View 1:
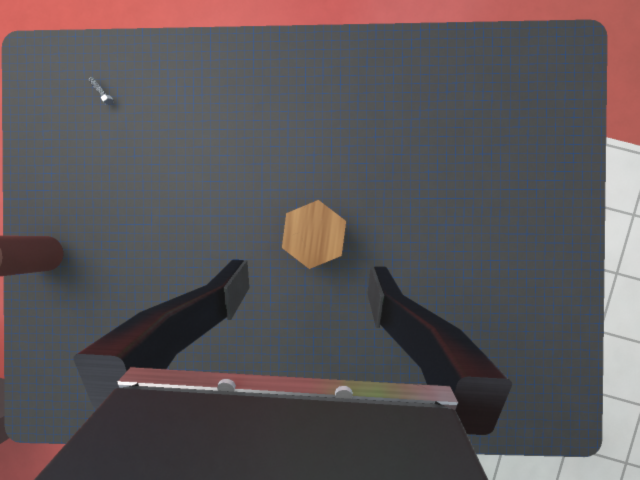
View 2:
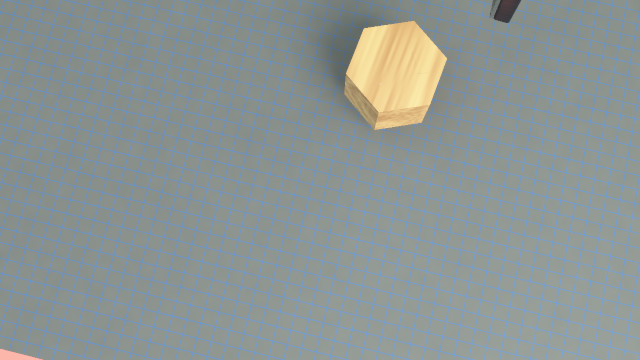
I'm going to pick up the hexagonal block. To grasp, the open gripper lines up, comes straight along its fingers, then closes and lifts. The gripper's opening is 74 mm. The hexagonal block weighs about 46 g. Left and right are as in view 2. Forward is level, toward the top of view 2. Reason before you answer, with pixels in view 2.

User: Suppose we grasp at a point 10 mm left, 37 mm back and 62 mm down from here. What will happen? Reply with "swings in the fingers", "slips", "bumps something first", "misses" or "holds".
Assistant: Open fingertips: [326, 75] and [453, 111]
Their height above the table: 22 mm
Way in: clear.
The fingers overlap it by 20 mm from their tips.
Width at the pads: 49 mm
Once gripped, the pads press on it head-on.
Weight: about 46 g
Center of mass: [393, 77]
The pads can hold that.
Answer: holds
